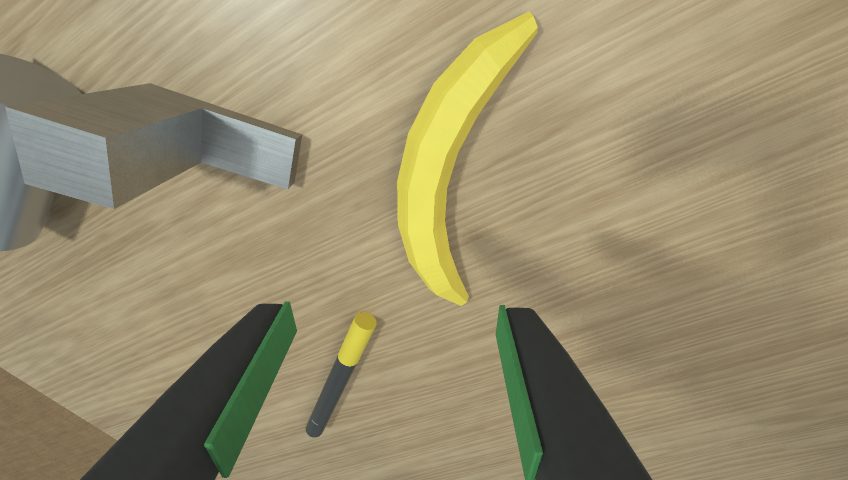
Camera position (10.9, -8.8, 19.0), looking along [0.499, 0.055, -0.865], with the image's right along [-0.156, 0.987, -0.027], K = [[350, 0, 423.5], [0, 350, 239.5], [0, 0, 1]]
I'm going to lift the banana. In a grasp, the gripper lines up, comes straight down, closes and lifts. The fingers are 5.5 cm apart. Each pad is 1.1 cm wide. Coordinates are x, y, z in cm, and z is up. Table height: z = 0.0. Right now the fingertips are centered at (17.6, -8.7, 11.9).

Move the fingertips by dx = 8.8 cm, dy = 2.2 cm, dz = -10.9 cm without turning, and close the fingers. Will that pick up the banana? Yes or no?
No

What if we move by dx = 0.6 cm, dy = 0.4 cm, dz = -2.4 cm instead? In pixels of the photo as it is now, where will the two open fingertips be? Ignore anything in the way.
(330, 282) and (492, 284)

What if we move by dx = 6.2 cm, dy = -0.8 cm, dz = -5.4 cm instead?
(319, 331) and (431, 333)

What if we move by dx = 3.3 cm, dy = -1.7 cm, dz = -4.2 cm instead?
(289, 300) and (420, 302)

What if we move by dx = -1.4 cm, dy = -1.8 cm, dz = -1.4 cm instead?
(246, 235) and (439, 237)
